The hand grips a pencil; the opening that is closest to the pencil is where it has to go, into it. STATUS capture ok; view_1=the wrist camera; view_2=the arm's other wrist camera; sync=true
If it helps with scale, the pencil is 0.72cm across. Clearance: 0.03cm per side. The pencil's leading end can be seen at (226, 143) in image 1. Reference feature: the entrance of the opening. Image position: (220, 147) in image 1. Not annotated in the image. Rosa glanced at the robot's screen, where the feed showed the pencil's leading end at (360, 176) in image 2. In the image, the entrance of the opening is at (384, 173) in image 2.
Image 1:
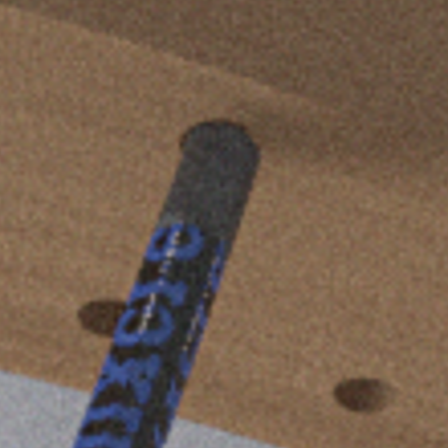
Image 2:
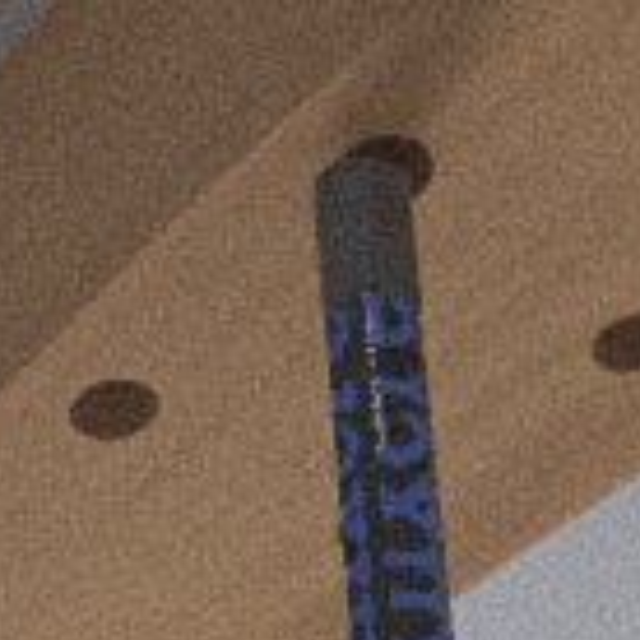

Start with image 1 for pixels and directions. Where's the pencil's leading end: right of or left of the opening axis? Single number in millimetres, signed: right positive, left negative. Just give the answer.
0.6
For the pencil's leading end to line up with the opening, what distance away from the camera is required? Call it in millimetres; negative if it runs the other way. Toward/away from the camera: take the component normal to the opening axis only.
2.7
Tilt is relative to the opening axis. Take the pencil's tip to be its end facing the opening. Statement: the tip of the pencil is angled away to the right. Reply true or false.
true
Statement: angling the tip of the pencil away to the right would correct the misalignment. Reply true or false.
false
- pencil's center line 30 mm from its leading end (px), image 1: (138, 392)
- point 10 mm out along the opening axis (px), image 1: (217, 226)
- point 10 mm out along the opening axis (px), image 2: (410, 258)
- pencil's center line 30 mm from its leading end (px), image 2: (391, 521)
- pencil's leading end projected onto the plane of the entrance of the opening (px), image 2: (355, 160)
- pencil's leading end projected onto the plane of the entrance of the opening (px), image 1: (227, 128)
